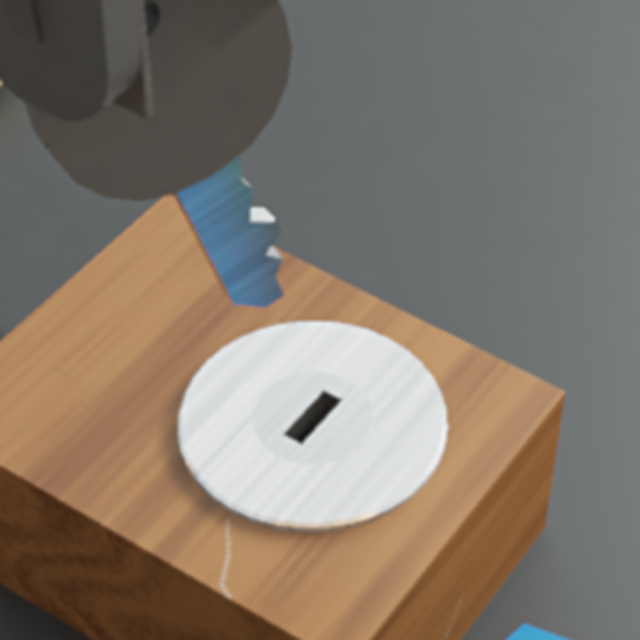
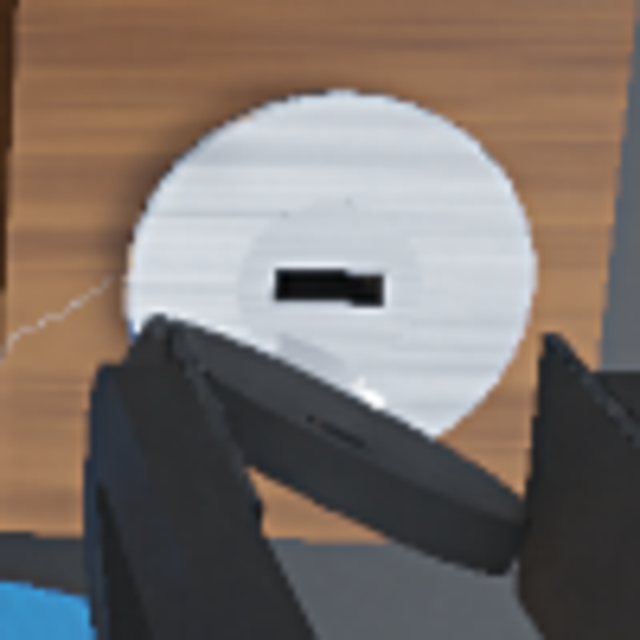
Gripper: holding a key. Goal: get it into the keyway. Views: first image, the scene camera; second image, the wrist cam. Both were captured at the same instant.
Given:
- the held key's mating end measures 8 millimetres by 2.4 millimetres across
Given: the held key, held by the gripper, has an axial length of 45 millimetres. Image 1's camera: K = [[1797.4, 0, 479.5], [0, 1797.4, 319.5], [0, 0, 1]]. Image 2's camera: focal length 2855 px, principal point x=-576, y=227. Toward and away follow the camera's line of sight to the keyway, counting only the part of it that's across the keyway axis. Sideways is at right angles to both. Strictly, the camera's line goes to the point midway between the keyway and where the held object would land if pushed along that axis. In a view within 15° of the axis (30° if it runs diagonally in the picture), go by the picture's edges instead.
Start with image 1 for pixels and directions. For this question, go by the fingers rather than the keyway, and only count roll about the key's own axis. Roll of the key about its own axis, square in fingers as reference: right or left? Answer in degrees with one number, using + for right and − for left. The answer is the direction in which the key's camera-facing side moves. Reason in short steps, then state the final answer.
Across its tip, its midline runs from x=260, y=301 to x=279, y=289
Square in the fingers, that would run from x=263, y=303 to x=275, y=287
So it's rolled about 25° left
So: -25

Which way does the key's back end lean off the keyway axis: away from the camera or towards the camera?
Towards

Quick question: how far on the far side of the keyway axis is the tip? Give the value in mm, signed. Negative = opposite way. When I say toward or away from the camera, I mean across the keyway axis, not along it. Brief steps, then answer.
Image 1: tip at x=269, y=295, keyway at x=313, y=417
Image 2: tip at x=323, y=368, keyway at x=328, y=287
Let g be the gap along the axis, d the offset away from image 1's camera, and s the offset to the right in image 1
s ≈ -4.5 mm
In image 1 it looks 12.8 mm out along the axis: 0.64 g + 0.77 d + 0.01 s = 12.8
In image 2 it looks -3.2 mm across the axis (right is positive): 1.0 d + 0.05 s = -3.2
Solving: g = 23.6 mm, d = -3.0 mm
So: -3.0

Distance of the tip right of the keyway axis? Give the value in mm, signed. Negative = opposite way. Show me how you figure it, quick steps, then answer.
Tip at x=269, y=295, keyway at x=313, y=417
Gap along the axis ≈ 23.7 mm
Pushed straight in, it lands at x=274, y=438
Its miss has a component of 39.1 px left
Scale that way ≈ 8.73 px/mm
Offset = 39.1 / 8.73 = 4.5 mm
So: -4.5

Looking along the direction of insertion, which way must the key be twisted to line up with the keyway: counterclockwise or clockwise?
counterclockwise
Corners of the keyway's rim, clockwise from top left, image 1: x=323, y=389, x=343, y=399, x=302, y=445, x=281, y=434
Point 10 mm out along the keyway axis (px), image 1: x=312, y=359
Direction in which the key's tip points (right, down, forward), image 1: [0.22, 0.62, 0.75]
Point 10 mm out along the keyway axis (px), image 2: x=355, y=329
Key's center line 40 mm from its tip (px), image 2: x=325, y=460
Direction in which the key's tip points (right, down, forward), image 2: [0.30, -0.08, 0.95]
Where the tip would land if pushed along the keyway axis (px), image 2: x=263, y=264

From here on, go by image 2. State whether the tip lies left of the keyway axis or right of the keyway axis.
Left

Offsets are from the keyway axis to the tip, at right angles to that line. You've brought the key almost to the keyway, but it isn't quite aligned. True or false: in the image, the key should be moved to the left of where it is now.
False

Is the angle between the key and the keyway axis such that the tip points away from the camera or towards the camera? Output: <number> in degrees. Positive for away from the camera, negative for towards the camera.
16

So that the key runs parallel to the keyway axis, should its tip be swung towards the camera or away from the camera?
Towards

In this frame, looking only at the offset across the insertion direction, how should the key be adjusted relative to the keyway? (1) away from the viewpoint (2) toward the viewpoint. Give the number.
1

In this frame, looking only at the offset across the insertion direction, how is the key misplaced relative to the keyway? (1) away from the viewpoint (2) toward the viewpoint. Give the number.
2
